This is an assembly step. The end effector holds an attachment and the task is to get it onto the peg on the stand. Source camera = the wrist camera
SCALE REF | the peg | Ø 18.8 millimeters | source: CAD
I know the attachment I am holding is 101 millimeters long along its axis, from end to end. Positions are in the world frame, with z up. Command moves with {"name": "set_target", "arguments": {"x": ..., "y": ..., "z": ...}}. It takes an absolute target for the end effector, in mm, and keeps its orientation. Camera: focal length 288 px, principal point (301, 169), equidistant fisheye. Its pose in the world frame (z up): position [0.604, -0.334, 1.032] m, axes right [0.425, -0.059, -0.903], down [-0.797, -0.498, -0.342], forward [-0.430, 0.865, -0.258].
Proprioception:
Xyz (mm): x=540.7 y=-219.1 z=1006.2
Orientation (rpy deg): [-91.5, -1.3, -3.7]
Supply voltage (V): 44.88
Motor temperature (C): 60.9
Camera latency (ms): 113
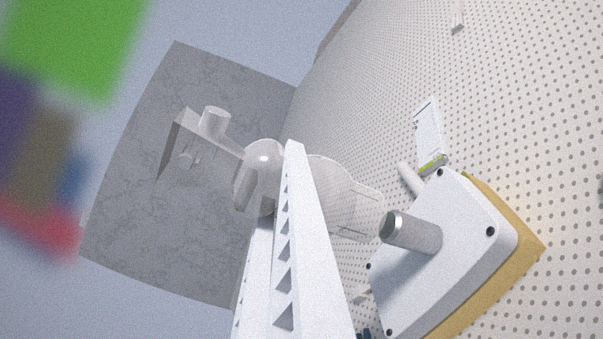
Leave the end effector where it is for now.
{"name": "set_target", "arguments": {"x": 540.7, "y": -219.1, "z": 1006.2}}
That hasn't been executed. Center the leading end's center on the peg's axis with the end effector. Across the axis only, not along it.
{"name": "set_target", "arguments": {"x": 540.5, "y": -221.4, "z": 1006.2}}
